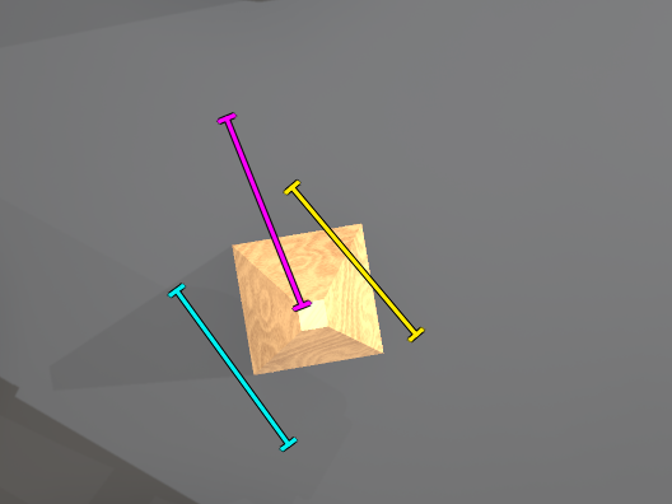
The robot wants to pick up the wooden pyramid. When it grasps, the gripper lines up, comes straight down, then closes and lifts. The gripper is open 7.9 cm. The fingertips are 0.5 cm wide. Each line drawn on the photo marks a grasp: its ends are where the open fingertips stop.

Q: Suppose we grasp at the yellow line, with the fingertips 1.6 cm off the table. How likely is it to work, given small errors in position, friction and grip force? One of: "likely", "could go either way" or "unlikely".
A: unlikely
